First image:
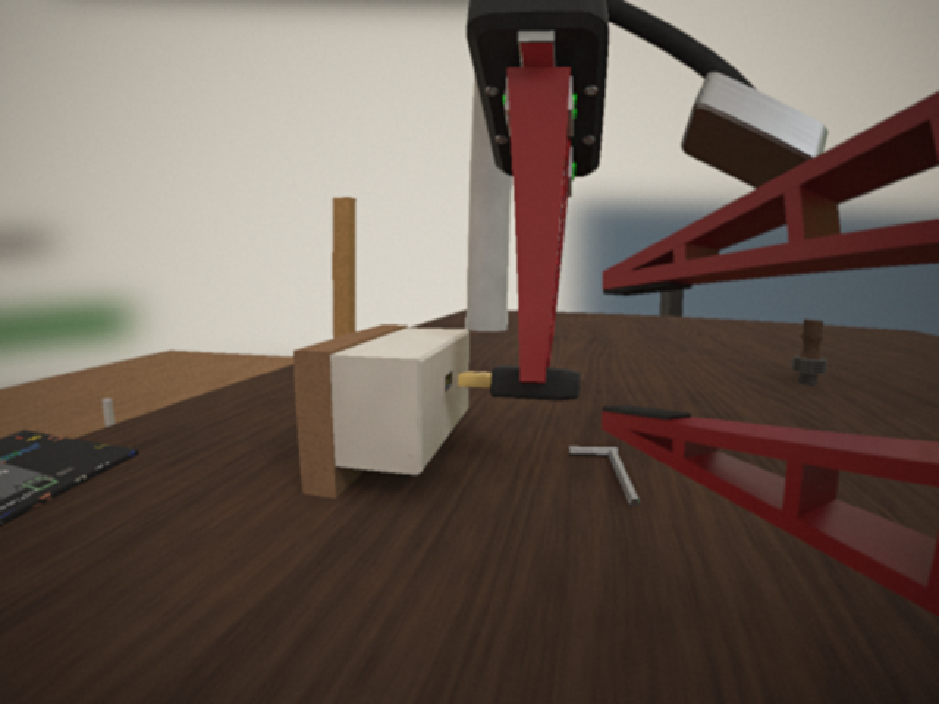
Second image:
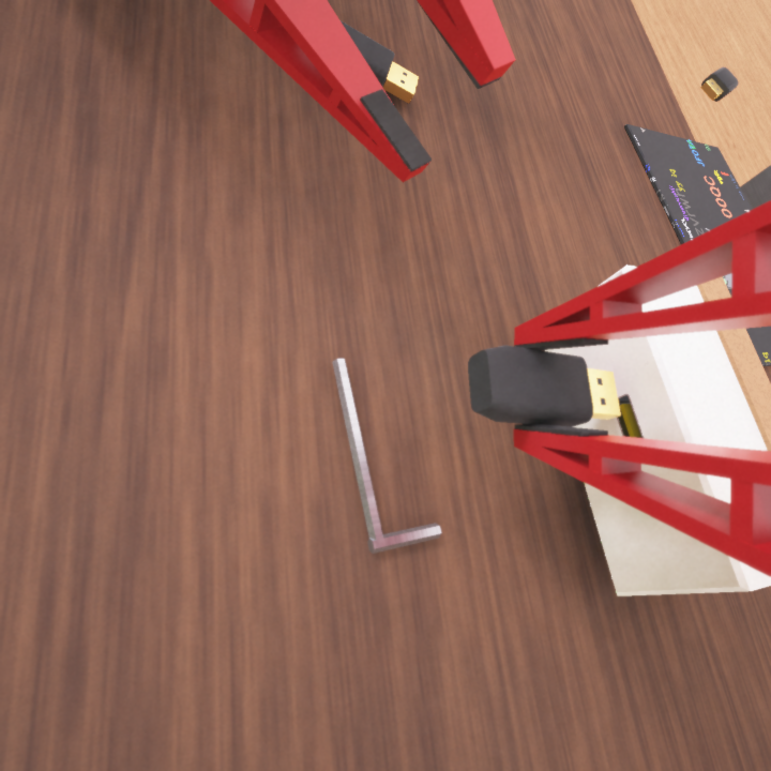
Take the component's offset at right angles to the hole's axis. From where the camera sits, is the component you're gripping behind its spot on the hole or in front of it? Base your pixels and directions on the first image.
In front
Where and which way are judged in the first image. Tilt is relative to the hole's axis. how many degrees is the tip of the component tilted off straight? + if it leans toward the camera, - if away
-5°
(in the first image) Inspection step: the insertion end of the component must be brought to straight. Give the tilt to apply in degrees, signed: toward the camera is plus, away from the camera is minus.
5°
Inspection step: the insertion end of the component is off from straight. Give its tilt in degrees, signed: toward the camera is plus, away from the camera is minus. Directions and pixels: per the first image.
-5°
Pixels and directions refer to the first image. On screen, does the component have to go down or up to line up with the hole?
Down
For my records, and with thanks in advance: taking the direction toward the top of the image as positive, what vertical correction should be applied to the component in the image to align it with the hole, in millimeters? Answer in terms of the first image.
-1.2 mm
